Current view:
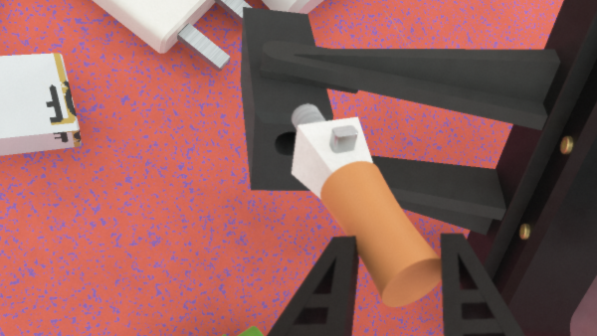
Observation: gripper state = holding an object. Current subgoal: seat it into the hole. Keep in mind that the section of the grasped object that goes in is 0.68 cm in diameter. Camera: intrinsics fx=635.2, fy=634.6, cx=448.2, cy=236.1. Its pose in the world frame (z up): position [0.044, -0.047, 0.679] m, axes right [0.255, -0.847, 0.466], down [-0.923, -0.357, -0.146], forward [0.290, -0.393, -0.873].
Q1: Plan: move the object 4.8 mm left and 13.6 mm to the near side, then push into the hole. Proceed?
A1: Not yet. That move goes the wrong way. Swing the object's rear end 16° left and 7° to the near side, pivoting on its tip. Shift the object 4.8 mm left and 13.6 mm to the far side. Then guide it straight in.
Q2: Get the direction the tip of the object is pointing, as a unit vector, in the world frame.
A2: [0.66, 0.49, -0.56]
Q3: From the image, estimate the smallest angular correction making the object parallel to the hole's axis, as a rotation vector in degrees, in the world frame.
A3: [-10, -2, -14]
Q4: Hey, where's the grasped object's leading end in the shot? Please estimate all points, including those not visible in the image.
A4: [304, 115]
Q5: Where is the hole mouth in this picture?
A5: [290, 144]
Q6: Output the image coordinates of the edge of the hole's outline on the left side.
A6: [274, 146]
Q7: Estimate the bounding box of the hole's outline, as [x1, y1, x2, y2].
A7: [274, 132, 305, 156]
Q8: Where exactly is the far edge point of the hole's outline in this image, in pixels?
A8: [292, 155]
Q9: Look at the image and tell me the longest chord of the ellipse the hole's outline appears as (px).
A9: 31 px
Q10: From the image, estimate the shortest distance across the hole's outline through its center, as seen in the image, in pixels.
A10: 24 px
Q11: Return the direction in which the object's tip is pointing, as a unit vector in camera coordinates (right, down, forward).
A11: [-0.51, -0.71, 0.49]
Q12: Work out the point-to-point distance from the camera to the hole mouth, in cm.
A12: 17.1 cm
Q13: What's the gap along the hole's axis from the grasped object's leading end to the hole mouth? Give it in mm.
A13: 7.3 mm
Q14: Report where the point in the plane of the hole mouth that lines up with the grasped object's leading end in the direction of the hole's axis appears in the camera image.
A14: [301, 97]
